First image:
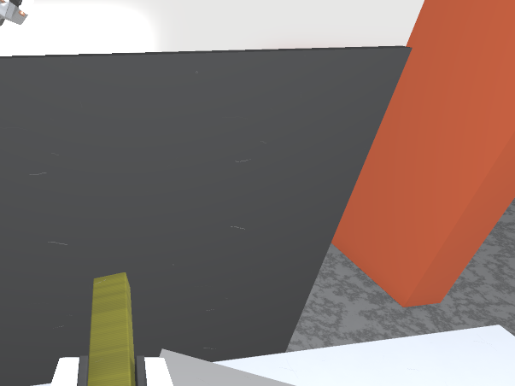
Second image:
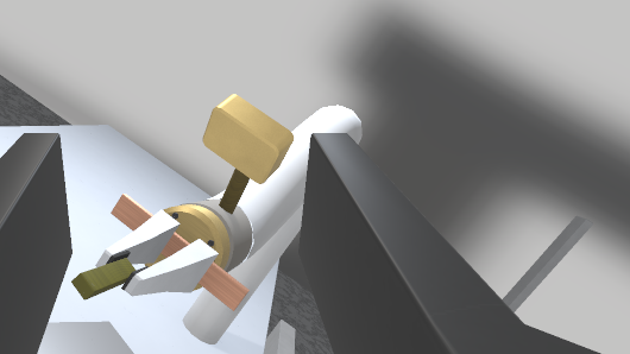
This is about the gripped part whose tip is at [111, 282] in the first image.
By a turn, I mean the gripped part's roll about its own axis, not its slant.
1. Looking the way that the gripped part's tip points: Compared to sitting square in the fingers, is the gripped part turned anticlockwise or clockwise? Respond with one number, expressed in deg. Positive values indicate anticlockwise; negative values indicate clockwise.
15

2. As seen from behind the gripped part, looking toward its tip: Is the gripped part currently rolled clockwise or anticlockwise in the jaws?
anticlockwise

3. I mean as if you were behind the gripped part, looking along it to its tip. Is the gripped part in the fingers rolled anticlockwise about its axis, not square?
yes
